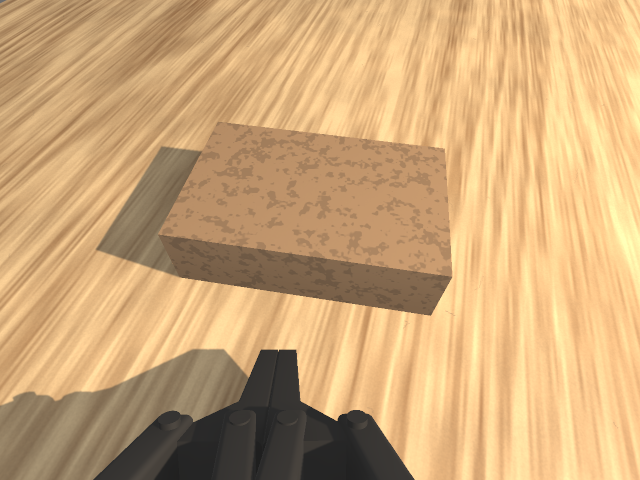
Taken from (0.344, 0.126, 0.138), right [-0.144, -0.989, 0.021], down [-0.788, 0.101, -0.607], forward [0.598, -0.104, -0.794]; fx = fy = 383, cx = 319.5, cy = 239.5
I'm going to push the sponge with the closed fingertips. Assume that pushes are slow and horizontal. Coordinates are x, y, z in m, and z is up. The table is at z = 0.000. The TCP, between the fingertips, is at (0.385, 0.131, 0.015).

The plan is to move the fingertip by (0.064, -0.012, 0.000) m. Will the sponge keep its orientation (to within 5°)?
No.
